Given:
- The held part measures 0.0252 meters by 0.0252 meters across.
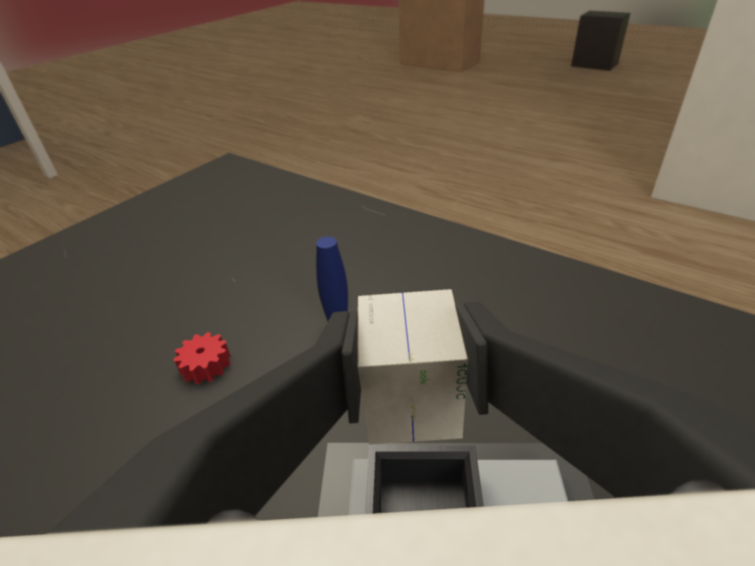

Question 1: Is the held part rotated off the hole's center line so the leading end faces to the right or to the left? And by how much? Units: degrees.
right, 1.0°

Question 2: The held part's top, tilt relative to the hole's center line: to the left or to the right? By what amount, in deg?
left, 1.0°

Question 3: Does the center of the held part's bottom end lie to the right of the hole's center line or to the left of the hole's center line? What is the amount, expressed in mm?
left, 3.9 mm

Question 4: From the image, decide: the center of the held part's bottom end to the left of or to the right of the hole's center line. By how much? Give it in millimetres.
left, 3.9 mm

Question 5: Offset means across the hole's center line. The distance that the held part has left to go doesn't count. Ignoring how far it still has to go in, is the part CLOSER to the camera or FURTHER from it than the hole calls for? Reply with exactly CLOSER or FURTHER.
FURTHER

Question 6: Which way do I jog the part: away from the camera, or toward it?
toward

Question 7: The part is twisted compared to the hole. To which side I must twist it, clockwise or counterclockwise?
Clockwise

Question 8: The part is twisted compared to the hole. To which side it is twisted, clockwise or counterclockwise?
Counterclockwise

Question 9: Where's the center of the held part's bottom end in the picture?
(411, 403)

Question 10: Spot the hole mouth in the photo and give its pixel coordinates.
(423, 497)

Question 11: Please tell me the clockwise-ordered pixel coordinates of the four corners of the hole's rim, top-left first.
(380, 456), (464, 456), (474, 545), (377, 543)

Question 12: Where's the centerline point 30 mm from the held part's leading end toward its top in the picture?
(408, 329)

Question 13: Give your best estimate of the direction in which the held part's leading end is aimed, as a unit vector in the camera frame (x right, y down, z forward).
[0.07, 0.78, 0.63]

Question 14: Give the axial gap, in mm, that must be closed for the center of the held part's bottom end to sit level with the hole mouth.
49.8 mm

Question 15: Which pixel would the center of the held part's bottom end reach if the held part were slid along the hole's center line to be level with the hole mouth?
(412, 491)
